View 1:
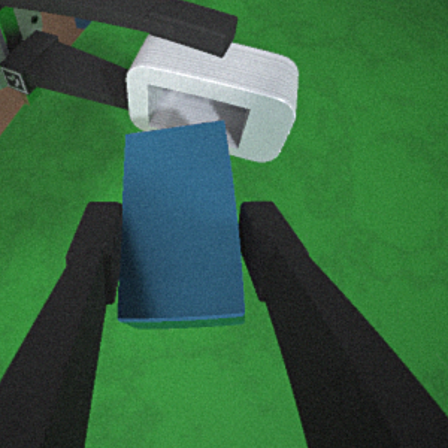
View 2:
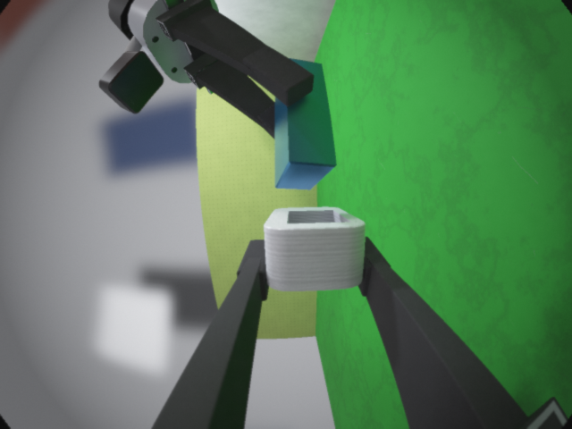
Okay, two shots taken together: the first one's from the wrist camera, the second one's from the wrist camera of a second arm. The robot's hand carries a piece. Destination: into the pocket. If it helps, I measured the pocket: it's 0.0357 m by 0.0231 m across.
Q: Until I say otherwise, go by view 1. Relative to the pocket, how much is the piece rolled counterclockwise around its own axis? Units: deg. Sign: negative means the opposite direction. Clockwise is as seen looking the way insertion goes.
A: 14

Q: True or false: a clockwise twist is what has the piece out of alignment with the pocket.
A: False

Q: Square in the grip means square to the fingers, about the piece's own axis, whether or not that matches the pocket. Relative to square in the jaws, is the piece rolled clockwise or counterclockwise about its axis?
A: Counterclockwise

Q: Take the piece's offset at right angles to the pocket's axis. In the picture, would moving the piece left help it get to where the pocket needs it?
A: No

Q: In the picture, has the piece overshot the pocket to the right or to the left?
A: It has overshot to the left.
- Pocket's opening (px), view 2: [314, 215]
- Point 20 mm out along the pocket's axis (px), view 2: [313, 168]
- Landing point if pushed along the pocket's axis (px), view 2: [302, 216]
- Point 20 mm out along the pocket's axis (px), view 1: [180, 163]
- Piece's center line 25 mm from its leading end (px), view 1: [182, 213]
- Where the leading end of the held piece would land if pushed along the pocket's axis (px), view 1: [191, 107]

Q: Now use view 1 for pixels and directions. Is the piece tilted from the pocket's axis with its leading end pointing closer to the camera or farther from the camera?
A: Farther

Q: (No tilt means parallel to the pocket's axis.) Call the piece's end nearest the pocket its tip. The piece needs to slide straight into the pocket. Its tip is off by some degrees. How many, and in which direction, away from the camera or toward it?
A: 3 degrees, away from the camera.

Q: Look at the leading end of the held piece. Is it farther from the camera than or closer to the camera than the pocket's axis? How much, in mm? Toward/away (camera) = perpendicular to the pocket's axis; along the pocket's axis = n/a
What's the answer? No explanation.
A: 4.8 mm closer

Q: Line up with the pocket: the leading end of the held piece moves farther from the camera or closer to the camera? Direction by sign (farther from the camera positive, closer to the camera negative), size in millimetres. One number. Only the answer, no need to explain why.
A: 4.8

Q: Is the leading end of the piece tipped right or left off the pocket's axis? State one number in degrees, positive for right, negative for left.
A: -18

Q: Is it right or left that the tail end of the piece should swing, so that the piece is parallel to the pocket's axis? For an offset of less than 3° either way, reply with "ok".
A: Left
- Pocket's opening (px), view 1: [195, 118]
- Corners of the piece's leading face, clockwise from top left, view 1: [128, 133], [222, 119], [226, 150], [142, 161]
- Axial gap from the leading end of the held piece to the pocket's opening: 15.7 mm
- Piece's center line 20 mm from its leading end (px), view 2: [299, 137]
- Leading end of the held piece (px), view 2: [302, 179]
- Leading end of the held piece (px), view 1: [179, 142]

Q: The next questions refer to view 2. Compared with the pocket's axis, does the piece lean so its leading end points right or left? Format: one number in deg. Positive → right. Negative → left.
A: 1

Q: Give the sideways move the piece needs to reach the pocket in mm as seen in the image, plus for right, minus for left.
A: +5.0 mm
